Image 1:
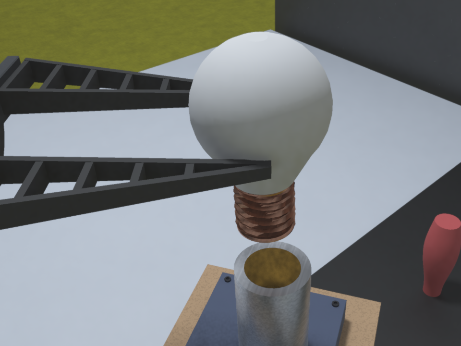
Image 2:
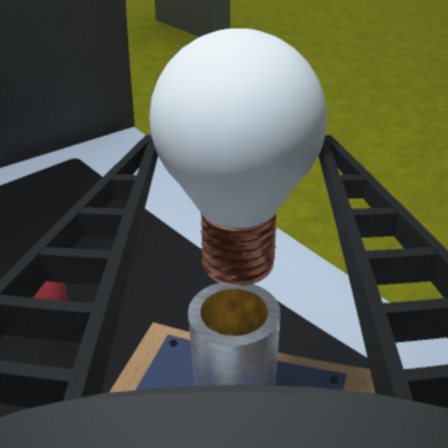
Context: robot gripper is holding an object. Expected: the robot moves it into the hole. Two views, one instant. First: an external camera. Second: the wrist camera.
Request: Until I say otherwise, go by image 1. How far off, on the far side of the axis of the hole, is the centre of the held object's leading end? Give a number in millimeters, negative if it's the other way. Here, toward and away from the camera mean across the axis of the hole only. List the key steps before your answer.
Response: Image 1: lower end at [265, 224], hole at [272, 267]
Image 2: lower end at [238, 263], hole at [234, 311]
Let g be the gap along the axis, d the offset away from image 1's camera, and s the offset to the right in image 1
s ≈ -2.8 mm
In image 1 it looks 18.2 mm out along the axis: 0.71 g + 0.7 d + 0.01 s = 18.2
In image 2 it looks 1.7 mm across the axis (right is positive): -1.0 d + 0.02 s = 1.7
Solving: g = 27.4 mm, d = -1.8 mm
=> -1.8
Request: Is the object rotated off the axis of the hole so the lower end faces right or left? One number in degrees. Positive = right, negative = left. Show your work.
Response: Lower end at [265, 224]
50 mm back along its center line: [260, 123]
If it were straight, that would be at [263, 123]
The difference has a component of 2.8 px left
At about 2.64 px/mm, that's 2.8 / 2.64 = 1.1 mm
Its top leans asin(1.1 / 50) = 1° that way, so its lower end points right
=> 1
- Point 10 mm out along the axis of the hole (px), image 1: [272, 251]
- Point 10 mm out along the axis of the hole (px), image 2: [234, 293]
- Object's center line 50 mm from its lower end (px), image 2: [238, 140]
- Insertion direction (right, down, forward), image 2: [0.00, 0.92, 0.39]
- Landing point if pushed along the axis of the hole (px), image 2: [238, 316]
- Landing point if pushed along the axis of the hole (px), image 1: [266, 269]
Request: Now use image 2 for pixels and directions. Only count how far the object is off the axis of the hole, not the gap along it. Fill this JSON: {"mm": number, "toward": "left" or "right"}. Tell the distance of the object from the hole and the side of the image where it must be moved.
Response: {"mm": 1.7, "toward": "left"}
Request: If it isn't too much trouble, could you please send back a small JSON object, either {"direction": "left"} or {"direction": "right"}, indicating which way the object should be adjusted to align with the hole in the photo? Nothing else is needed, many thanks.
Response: {"direction": "left"}
